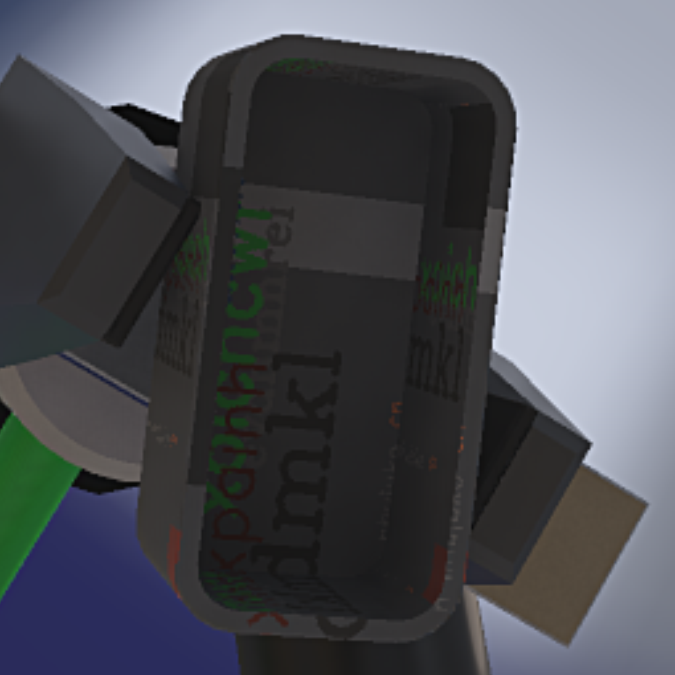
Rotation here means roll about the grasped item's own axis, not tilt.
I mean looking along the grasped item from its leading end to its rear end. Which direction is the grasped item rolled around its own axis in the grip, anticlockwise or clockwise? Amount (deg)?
Anticlockwise, 25°
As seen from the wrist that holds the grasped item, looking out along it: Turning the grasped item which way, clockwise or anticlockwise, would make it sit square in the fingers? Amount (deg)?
Anticlockwise, 25°
